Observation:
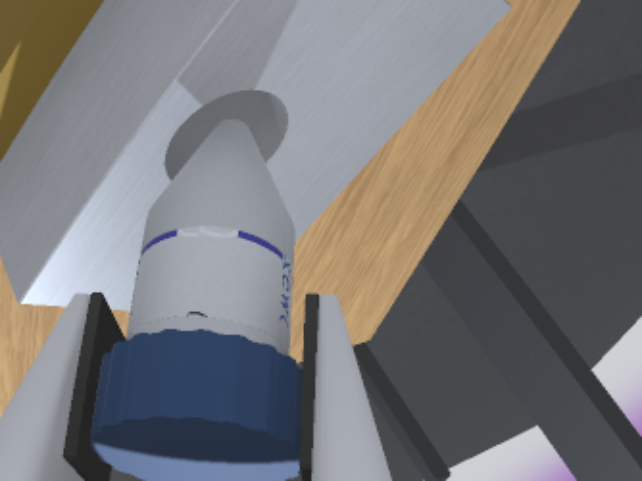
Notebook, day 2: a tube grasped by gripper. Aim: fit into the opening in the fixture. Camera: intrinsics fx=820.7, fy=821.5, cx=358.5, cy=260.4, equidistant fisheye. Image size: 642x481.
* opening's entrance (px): [227, 143]
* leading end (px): [232, 130]
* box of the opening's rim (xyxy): [164, 90, 287, 192]
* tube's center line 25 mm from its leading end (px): [219, 236]
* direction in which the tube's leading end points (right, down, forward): [0.00, -0.83, 0.55]
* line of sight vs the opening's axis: 52°
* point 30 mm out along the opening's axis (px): [297, 253]
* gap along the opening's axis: 3.0 mm
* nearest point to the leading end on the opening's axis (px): [234, 153]

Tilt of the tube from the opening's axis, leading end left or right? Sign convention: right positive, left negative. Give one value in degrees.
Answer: +29

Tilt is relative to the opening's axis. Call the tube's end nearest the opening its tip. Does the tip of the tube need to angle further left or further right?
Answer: Further left

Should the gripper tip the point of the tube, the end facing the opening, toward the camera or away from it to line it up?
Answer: Toward the camera

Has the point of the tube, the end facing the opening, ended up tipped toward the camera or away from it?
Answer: Away from it

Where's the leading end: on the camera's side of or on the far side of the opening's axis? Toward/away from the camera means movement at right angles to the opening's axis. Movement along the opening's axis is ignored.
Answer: camera's side

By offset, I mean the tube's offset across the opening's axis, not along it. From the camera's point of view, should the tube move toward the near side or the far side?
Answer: Toward the far side.
